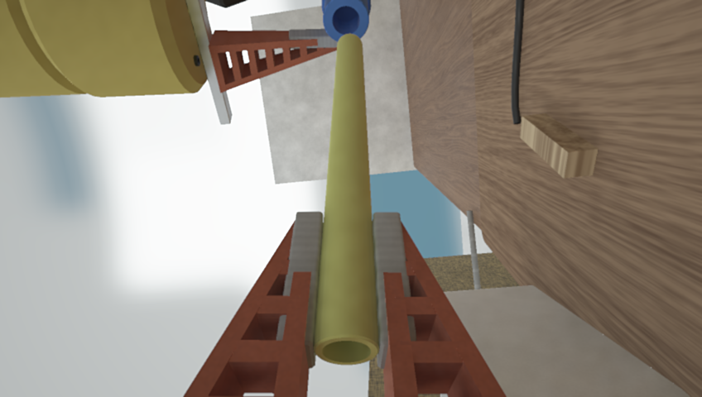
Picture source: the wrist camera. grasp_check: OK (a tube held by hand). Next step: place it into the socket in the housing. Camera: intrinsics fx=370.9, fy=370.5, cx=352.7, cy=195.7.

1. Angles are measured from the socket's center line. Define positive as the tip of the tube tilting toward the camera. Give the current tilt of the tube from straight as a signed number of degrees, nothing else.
-2
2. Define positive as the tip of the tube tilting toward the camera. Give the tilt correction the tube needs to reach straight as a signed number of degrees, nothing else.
2
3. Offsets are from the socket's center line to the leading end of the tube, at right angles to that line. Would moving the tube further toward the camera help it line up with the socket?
Yes
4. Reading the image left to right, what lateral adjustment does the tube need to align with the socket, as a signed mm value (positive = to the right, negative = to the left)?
-1.7 mm
